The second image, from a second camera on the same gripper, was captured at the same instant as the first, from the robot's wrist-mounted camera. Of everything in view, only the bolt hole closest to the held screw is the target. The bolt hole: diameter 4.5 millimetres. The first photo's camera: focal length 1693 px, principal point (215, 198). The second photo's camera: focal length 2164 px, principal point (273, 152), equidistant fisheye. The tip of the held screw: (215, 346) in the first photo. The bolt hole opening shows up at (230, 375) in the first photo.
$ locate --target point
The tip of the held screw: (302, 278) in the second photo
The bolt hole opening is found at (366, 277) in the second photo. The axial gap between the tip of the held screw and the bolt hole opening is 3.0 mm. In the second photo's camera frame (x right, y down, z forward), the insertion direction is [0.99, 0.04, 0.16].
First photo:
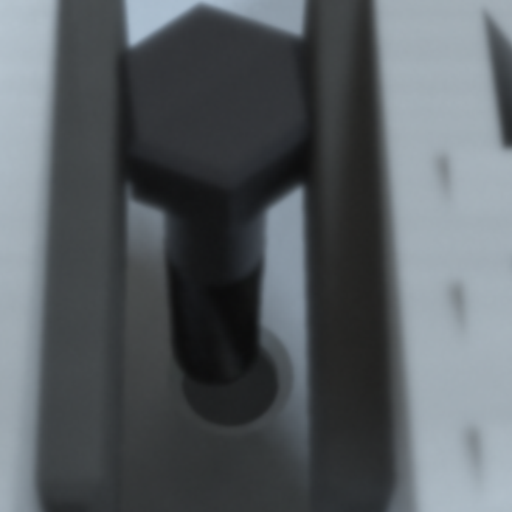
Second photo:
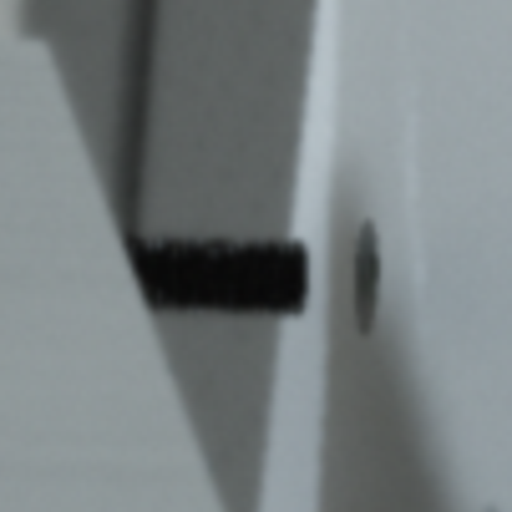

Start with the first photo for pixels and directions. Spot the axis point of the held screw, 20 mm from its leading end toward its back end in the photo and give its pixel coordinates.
(215, 119)

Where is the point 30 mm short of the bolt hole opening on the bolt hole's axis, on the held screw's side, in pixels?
(249, 7)

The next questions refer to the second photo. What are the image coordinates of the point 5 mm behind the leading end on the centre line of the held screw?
(200, 275)

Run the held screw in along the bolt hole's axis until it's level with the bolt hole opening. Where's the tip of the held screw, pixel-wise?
(363, 280)

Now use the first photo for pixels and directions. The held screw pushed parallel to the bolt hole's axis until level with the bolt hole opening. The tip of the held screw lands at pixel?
(214, 371)

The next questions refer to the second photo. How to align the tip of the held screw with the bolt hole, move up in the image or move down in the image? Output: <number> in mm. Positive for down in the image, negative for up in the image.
-0.2

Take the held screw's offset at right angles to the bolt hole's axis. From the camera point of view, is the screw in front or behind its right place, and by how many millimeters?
Behind, 0.7 mm

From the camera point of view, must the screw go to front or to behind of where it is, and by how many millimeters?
To front, 0.7 mm

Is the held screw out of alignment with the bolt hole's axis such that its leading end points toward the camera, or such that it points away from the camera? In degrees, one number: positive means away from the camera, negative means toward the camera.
-1

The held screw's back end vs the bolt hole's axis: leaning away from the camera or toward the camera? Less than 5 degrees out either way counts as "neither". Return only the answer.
neither

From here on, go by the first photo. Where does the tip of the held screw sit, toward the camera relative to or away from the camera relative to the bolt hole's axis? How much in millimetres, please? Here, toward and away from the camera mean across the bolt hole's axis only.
Away, 0.1 mm
